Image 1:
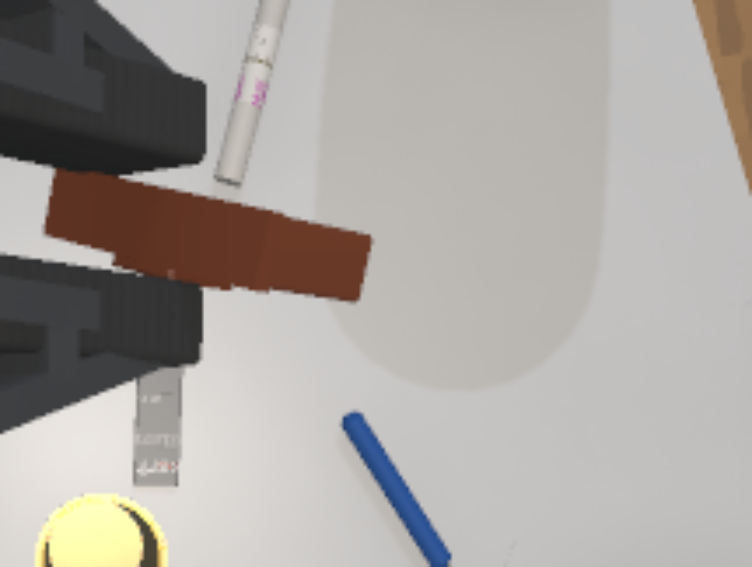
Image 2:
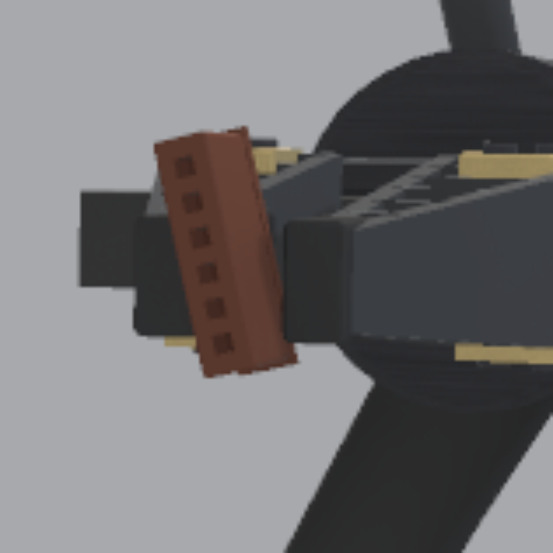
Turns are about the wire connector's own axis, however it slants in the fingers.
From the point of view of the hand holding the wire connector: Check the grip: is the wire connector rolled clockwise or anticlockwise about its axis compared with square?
Clockwise
